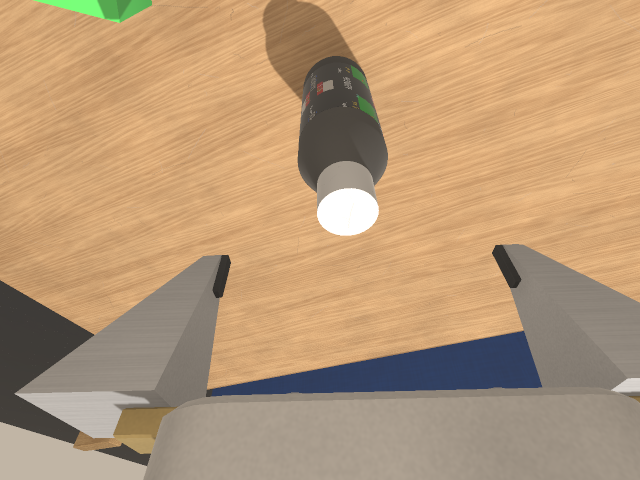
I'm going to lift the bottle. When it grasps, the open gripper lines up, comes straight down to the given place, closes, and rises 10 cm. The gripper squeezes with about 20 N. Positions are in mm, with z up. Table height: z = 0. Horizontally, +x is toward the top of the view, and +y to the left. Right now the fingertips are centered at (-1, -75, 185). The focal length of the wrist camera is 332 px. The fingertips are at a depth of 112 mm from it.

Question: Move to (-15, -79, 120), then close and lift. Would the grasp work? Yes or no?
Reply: Yes

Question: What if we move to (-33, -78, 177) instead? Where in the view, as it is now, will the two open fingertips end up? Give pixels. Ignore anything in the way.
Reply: (253, 294) and (463, 287)

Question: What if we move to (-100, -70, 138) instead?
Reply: (263, 307) and (400, 302)
